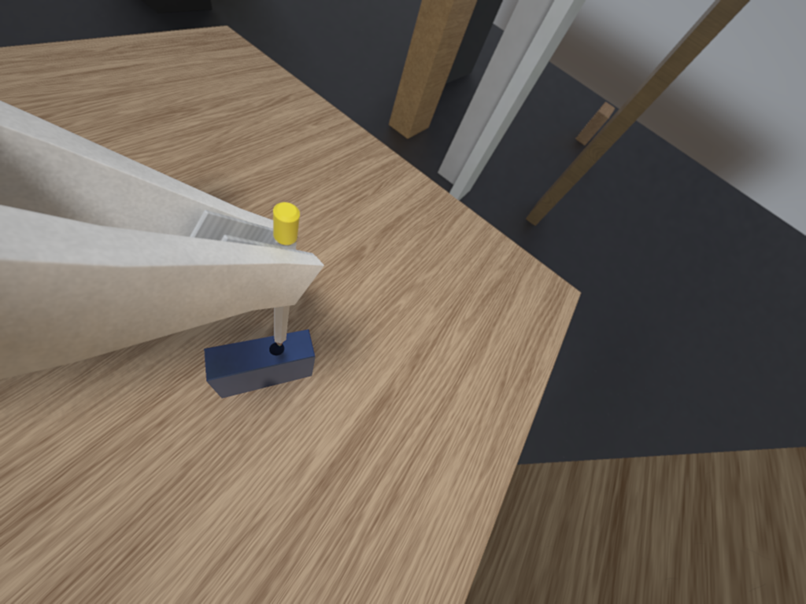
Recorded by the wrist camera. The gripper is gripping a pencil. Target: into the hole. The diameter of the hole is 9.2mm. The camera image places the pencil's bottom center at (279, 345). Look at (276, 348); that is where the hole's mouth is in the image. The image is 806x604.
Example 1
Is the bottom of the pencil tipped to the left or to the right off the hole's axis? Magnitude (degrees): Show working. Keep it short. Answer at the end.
Bottom at (279, 345)
50 mm back along its center line: (281, 316)
If it were straight, that would be at (275, 309)
The difference has a component of 4.6 px to the right
At about 2.15 px/mm, that's 4.6 / 2.15 = 2.1 mm
Its back end leans asin(2.1 / 50) = 2° that way, so its bottom points to the left
Answer: 2° left
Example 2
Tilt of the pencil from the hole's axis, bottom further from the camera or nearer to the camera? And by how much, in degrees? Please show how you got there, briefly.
If it were straight, the pencil would be seen about 22° from end-on
It's seen about 17° from end-on
Its back end leans 22 - 17 = 5° nearer to the camera, so its bottom points further from the camera
Answer: 5° further
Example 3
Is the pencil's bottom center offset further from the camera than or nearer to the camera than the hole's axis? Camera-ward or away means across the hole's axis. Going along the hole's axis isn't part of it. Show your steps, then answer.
Bottom at (279, 345), hole at (276, 348)
Gap along the axis ≈ 0.2 mm
Pushed straight in, it lands at (279, 345)
Its miss has a component of 2.7 px further from the camera
Scale that way ≈ 1.46 px/mm
Offset = 2.7 / 1.46 = 1.8 mm
Answer: Further
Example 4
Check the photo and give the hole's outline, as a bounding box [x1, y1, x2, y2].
[269, 342, 284, 355]
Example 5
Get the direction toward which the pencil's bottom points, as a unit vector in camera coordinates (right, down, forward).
[-0.36, 0.42, 0.83]
